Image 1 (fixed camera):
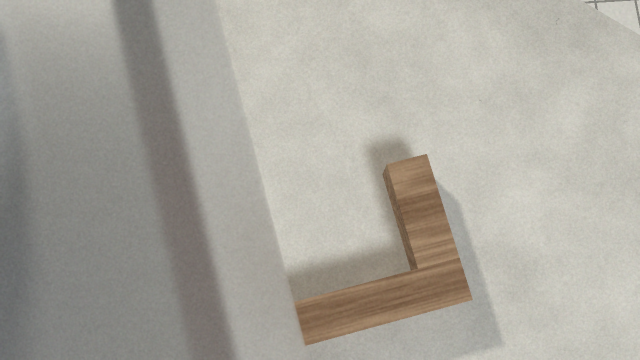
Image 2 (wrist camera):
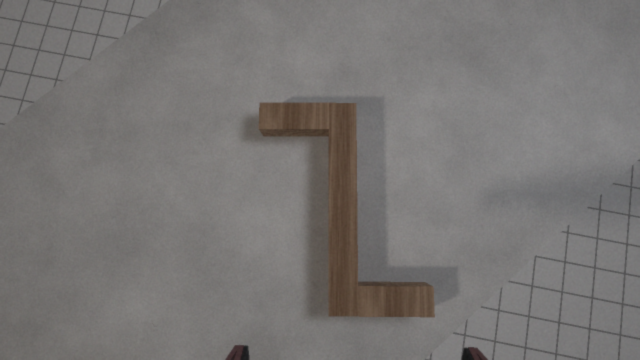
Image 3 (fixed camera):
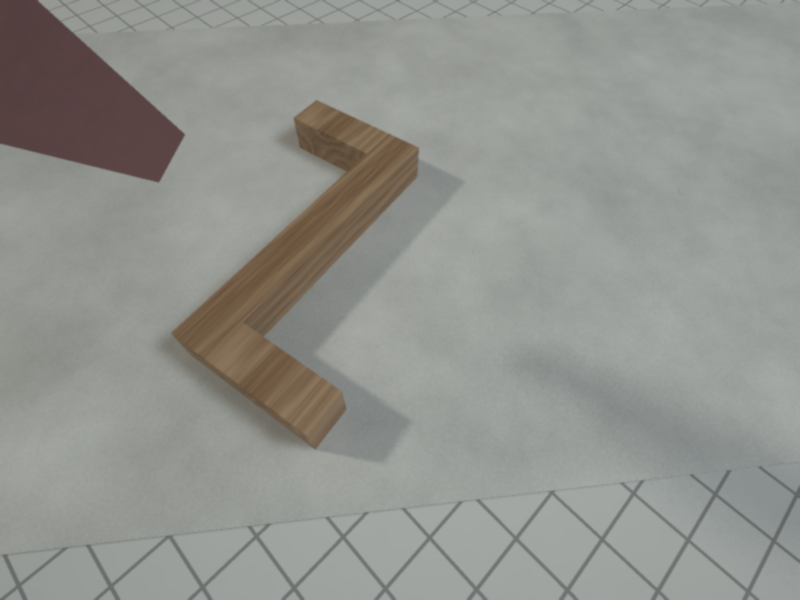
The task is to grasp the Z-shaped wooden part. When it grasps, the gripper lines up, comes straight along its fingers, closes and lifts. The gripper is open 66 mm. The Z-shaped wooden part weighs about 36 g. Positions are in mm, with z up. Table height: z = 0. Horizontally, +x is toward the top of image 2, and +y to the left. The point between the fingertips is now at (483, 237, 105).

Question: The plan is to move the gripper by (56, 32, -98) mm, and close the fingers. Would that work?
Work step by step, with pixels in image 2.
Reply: Open fingertips: (234, 200) and (341, 201)
Their height above the table: 7 mm
Way in: a finger hits the Z-shaped wooden part at (347, 217).
Answer: No

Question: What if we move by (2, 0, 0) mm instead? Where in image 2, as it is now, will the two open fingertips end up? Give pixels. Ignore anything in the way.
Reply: (249, 346) and (460, 348)
